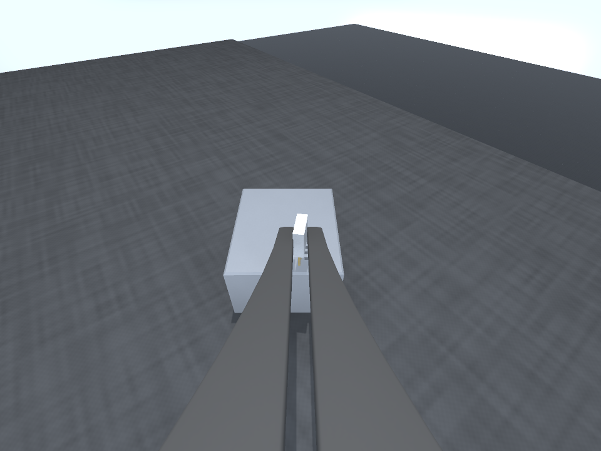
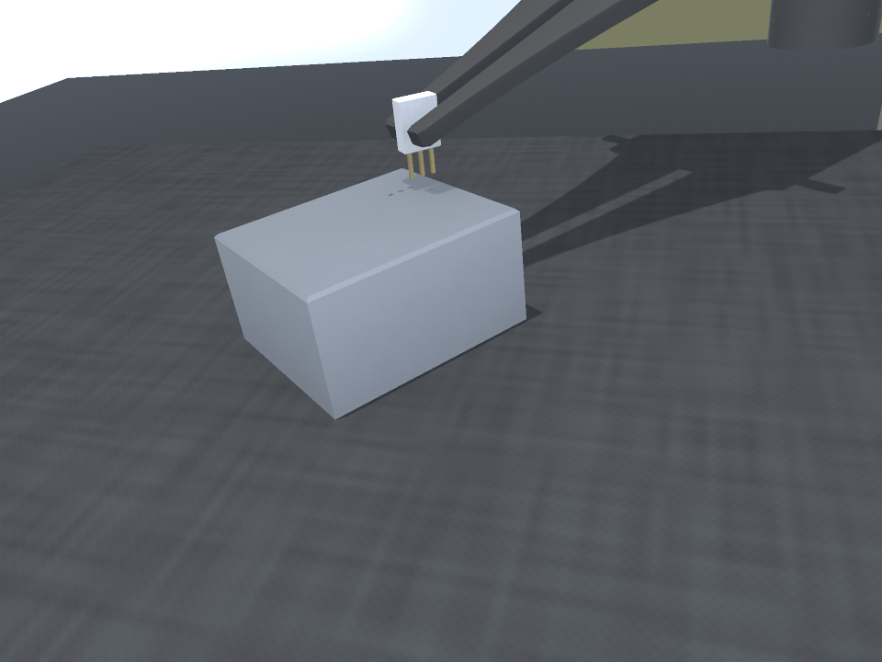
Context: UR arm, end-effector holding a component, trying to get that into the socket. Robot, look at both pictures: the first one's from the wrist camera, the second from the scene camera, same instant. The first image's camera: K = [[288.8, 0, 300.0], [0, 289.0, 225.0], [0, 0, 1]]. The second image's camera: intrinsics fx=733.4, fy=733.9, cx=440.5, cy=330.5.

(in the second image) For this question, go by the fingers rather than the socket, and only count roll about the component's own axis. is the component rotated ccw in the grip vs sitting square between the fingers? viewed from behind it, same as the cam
no
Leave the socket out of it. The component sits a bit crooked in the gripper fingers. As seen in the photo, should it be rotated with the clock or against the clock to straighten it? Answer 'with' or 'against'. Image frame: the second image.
against
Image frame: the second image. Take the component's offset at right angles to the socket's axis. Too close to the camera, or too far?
Too far.
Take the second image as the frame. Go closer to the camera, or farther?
Closer.
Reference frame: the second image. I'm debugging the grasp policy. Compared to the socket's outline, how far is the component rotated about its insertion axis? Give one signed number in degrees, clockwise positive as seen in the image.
9°
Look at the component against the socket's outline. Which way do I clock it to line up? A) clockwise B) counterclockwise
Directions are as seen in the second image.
B
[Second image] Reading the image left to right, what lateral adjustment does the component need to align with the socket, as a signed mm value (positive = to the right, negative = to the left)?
-7.0 mm
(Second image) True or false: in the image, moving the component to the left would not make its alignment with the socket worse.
True
